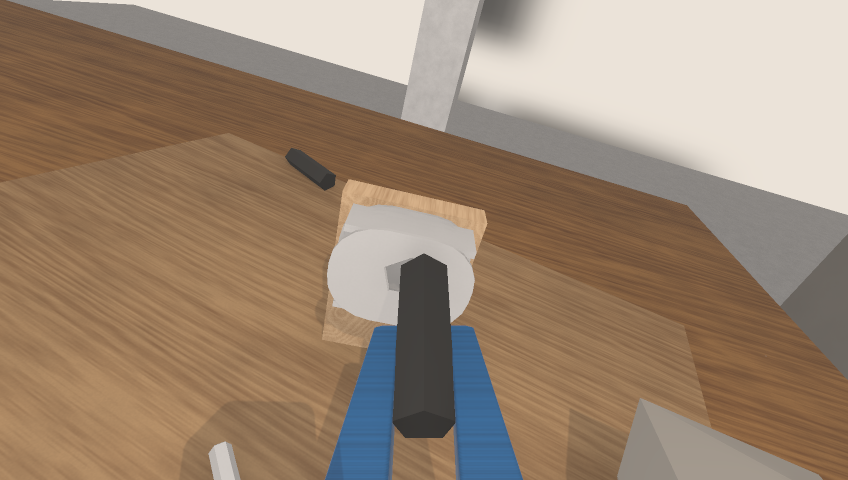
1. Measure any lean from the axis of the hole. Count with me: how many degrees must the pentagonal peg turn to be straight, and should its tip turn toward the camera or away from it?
10 degrees, away from the camera.

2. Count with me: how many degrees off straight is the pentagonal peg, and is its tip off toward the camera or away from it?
10 degrees, toward the camera.

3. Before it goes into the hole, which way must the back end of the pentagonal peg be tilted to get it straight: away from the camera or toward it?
The back end must be tilted 10° toward the camera.

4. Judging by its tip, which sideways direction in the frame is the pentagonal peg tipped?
Left

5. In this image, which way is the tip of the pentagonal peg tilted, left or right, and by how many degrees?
Left, 3 degrees

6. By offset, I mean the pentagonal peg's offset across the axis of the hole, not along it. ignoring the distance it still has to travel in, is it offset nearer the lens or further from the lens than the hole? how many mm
nearer the lens, 9 mm

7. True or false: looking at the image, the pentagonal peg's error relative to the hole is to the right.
True

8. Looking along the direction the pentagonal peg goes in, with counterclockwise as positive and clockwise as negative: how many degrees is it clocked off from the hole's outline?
13°
